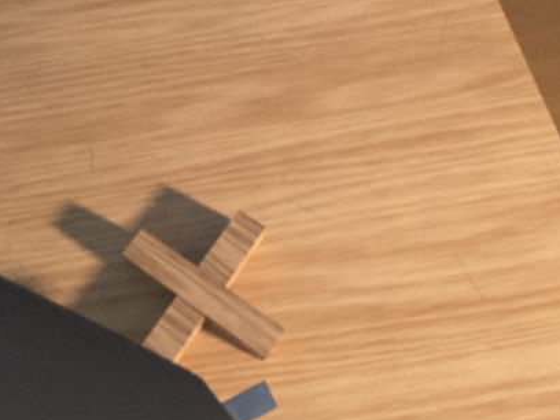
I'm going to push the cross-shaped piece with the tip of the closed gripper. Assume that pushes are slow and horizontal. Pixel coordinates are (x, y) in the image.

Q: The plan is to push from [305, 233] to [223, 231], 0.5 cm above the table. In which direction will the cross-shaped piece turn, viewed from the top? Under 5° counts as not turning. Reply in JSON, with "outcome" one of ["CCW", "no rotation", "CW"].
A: {"outcome": "CCW"}
